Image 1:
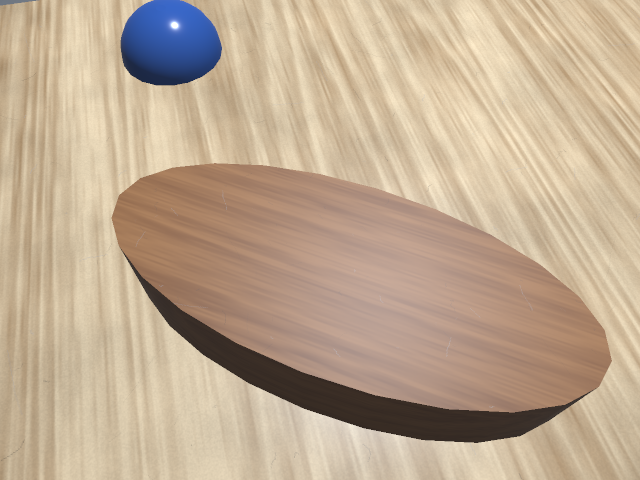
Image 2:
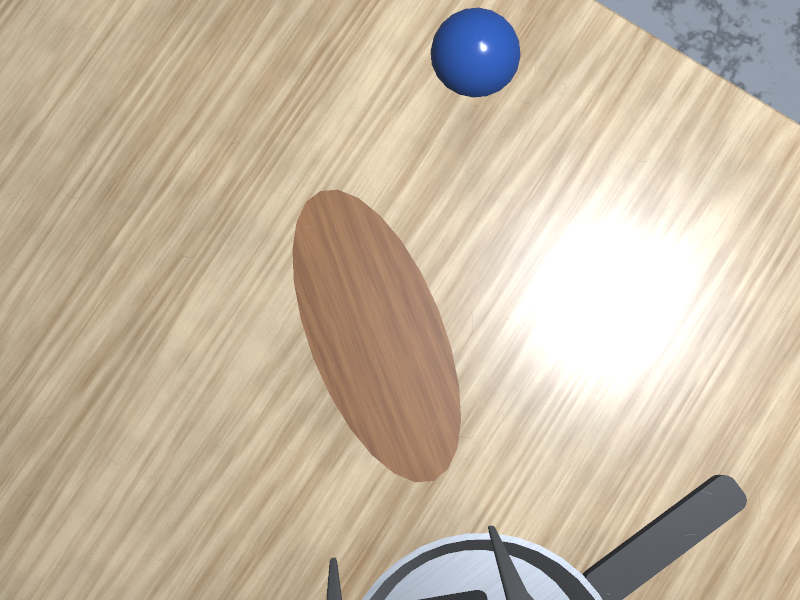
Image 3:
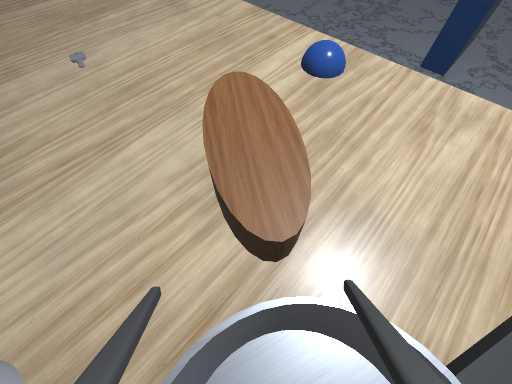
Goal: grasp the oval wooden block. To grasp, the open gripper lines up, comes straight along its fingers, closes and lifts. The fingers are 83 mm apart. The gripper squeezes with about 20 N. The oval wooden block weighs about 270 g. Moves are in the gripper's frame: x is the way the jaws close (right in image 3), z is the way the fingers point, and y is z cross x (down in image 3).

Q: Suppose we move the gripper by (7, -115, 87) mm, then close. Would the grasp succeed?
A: No.

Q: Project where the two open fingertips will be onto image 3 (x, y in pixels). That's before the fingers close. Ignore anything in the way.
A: (193, 50) and (321, 48)

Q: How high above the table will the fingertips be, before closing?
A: 97 mm

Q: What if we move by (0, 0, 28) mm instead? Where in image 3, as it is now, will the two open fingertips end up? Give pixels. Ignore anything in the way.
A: (177, 256) and (325, 251)

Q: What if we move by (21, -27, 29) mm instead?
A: (211, 209) and (366, 205)

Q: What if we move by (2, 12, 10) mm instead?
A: (174, 297) and (337, 291)

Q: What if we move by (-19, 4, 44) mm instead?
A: (155, 249) and (288, 245)

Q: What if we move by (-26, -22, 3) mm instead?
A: (95, 247) and (286, 241)

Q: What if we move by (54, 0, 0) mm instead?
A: (280, 286) and (459, 280)
